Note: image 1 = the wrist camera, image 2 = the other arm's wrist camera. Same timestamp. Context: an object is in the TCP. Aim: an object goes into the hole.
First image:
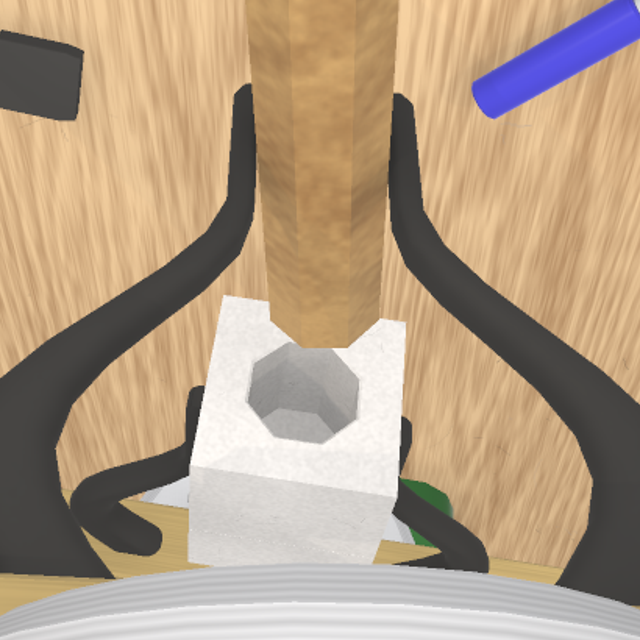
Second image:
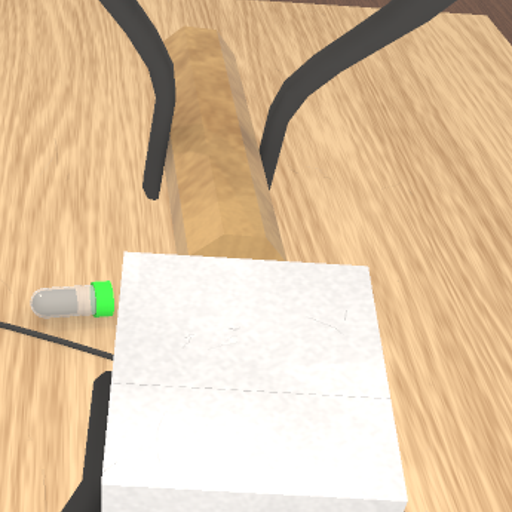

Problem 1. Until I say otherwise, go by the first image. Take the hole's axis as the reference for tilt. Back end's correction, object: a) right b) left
a
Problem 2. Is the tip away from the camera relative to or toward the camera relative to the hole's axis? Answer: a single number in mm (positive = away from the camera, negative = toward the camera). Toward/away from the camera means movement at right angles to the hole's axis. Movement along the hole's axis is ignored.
2.9
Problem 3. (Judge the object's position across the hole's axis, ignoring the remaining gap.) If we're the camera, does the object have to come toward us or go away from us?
toward us
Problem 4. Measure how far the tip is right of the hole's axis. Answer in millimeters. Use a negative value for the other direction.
0.4
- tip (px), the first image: (324, 301)
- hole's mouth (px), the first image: (304, 389)
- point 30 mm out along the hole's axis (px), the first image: (326, 271)
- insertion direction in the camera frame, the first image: [-0.06, 0.66, 0.75]
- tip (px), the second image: (234, 277)
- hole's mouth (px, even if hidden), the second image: (234, 350)
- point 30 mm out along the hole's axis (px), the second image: (231, 217)
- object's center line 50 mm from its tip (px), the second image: (199, 99)
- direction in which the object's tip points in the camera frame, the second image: [0.08, 0.76, -0.64]
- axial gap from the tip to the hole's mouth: 19.2 mm
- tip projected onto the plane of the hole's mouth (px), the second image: (236, 366)
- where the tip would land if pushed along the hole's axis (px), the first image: (310, 373)
